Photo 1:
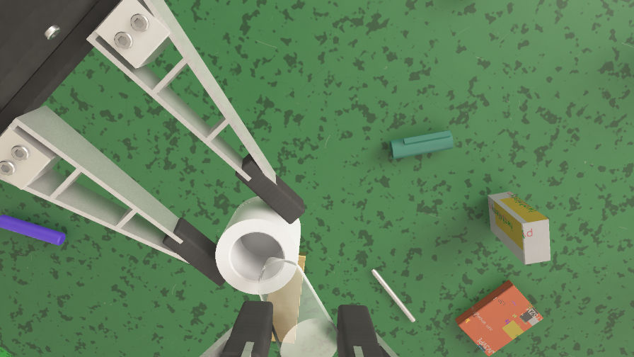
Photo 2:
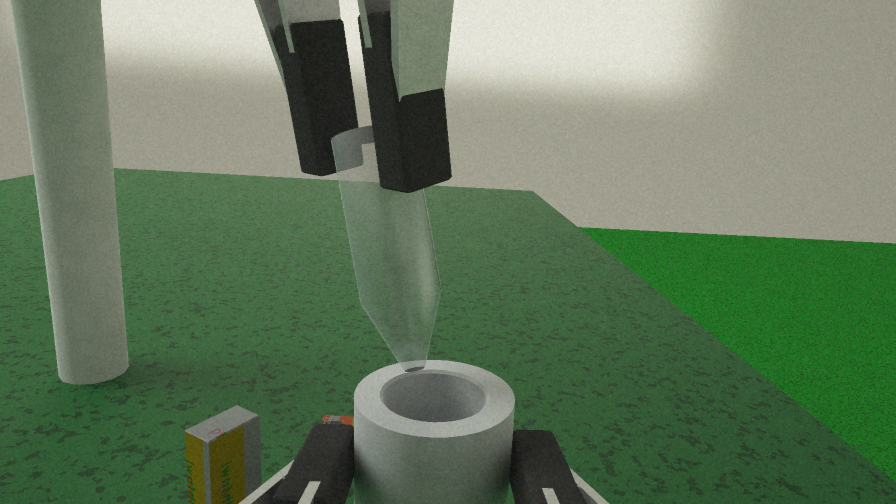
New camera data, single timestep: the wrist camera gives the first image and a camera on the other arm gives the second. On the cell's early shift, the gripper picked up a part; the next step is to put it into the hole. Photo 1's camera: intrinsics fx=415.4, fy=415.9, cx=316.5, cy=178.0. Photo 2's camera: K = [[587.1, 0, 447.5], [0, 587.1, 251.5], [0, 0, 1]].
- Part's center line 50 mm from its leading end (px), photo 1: [309, 341]
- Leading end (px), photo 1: [271, 262]

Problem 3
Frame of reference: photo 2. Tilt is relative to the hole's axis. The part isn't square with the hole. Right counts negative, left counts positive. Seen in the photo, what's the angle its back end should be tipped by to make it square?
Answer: -11.9°
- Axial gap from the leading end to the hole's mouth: 3 mm
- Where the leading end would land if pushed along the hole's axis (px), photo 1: [272, 258]
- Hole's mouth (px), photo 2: [434, 393]

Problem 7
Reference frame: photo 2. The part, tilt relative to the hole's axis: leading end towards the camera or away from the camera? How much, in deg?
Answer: Towards, 14.2°

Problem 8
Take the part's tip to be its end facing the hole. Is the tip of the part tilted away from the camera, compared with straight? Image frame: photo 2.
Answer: No
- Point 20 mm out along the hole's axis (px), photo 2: [437, 303]
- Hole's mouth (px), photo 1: [256, 257]
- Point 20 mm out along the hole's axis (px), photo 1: [249, 282]
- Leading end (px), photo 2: [414, 369]

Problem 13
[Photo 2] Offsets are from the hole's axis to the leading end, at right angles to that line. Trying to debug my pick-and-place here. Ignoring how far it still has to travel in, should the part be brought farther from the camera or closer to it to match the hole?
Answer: Closer

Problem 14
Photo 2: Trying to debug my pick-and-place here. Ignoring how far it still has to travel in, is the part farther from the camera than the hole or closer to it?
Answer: Farther
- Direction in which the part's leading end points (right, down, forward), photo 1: [-0.32, -0.28, 0.91]
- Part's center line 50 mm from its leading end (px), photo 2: [373, 141]

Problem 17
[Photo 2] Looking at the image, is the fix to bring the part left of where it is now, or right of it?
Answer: The fix is to bring it right.

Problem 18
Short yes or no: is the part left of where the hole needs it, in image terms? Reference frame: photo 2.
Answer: Yes
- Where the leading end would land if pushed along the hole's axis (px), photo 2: [414, 383]
